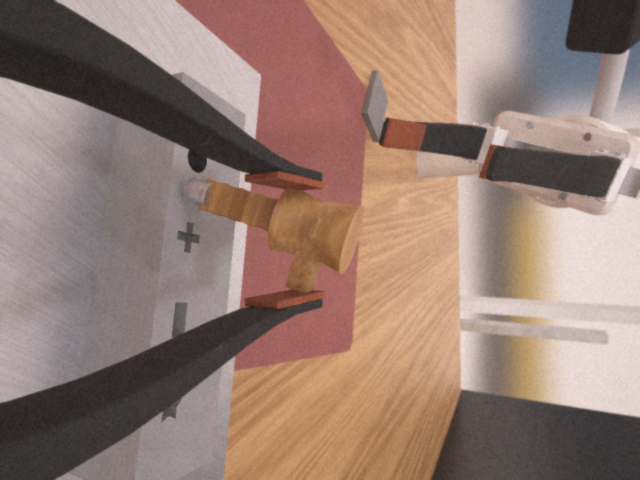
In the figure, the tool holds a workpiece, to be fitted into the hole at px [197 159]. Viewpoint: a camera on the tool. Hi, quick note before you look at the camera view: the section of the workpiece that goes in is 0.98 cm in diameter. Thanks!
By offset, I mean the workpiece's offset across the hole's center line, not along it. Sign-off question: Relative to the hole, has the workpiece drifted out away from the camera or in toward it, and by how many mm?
In toward the camera, 8 mm

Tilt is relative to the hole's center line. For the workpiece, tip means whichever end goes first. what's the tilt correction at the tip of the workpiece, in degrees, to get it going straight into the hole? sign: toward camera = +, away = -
-8°

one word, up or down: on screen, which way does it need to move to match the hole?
up

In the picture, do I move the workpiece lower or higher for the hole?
Move it higher in the picture.

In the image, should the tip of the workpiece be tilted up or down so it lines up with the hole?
down

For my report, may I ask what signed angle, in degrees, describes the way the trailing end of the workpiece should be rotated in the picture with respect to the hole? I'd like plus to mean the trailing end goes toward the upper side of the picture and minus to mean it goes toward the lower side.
+19°
